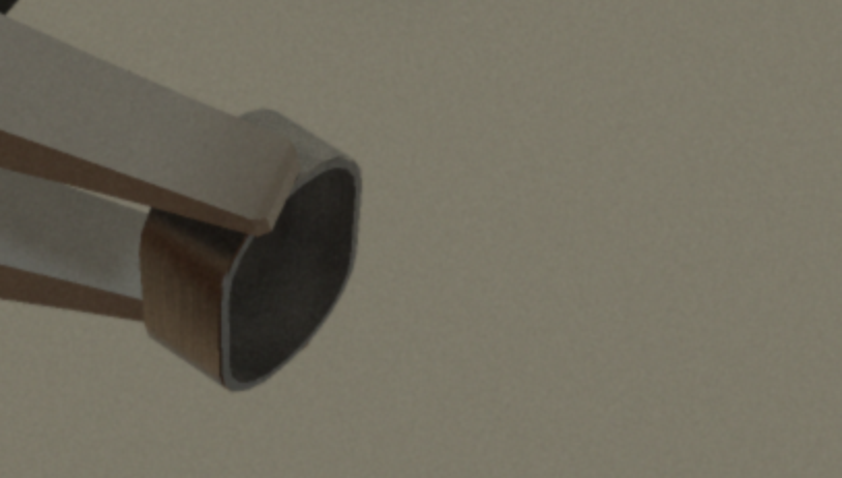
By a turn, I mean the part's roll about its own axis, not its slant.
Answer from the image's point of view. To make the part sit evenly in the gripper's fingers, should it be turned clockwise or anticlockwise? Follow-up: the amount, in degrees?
anticlockwise, 17°
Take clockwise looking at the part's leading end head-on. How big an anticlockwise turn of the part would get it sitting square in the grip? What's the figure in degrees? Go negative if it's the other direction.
17
